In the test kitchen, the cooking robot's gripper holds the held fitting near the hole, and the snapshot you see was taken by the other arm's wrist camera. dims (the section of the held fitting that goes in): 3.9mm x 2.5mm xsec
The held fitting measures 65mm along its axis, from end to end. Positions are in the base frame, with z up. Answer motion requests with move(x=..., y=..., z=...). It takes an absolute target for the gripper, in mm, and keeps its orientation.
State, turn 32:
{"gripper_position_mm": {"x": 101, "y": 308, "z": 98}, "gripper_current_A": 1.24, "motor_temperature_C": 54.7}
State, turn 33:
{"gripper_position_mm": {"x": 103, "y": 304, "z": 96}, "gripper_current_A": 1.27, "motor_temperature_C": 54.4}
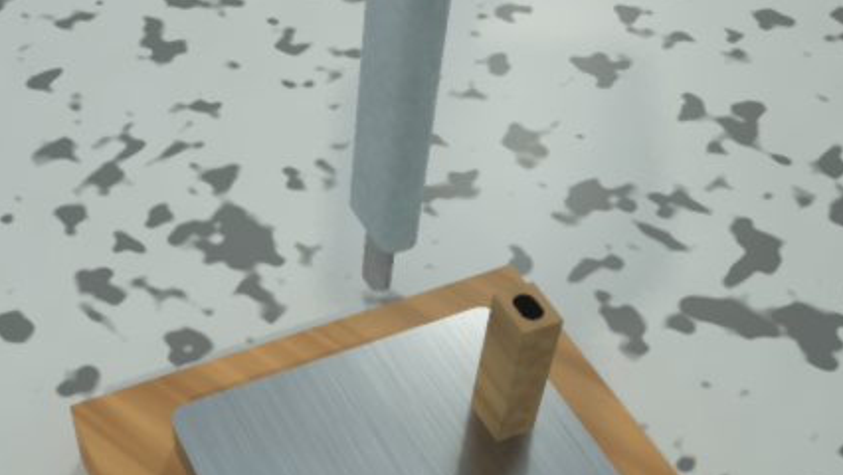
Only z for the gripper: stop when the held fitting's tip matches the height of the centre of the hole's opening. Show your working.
Now at {"x": 103, "y": 304, "z": 96}
Move by {"x": 0, "y": 0, "z": -7}
x: 103 + 0 = 103
y: 304 + 0 = 304
z: 96 - 7 = 89
Answer: move(x=103, y=304, z=89)
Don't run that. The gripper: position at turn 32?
{"x": 101, "y": 308, "z": 98}
